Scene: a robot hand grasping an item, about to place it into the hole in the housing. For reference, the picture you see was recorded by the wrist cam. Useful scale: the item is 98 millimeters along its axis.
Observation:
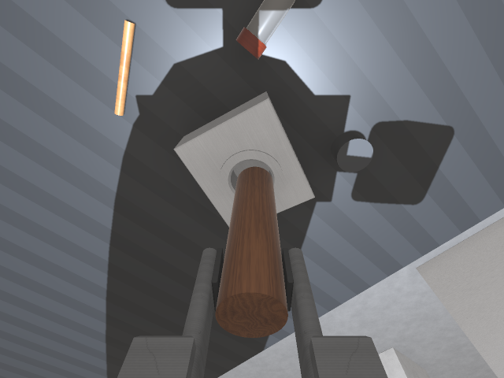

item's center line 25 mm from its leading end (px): (254, 202)
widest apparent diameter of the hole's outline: 42 px
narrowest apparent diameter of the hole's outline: 37 px
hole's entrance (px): (251, 180)

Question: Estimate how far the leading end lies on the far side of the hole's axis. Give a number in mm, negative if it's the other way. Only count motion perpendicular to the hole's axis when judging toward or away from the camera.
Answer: 0.1
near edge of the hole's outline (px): (251, 161)
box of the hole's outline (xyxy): [230, 161, 272, 198]
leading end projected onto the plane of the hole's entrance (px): (254, 180)
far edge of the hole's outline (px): (251, 198)
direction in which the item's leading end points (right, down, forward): [0.02, -0.48, 0.88]
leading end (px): (254, 183)

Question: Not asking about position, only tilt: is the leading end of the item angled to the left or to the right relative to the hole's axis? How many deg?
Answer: right, 1 deg
